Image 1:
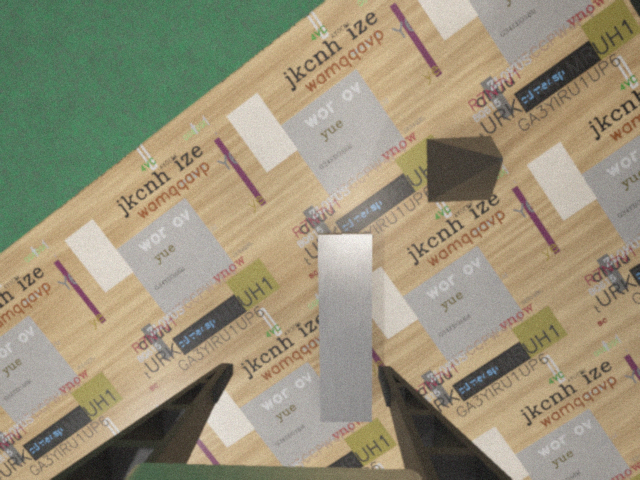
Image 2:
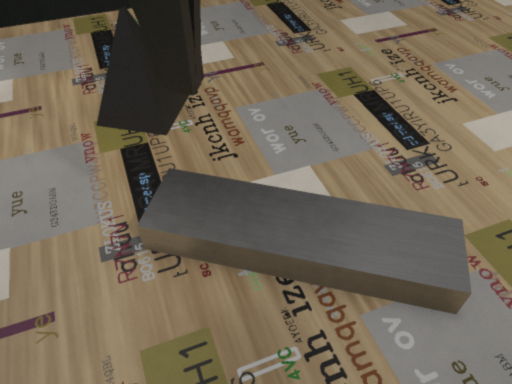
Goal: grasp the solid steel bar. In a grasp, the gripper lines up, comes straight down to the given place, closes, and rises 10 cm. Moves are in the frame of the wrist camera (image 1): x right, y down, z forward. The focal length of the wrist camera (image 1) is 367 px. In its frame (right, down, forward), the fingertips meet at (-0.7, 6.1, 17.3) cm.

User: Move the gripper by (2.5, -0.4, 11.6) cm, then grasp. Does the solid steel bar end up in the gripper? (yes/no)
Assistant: yes

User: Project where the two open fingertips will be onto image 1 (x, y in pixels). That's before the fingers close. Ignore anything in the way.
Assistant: (300, 312) and (386, 313)

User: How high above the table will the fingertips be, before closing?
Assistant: 1.0 cm
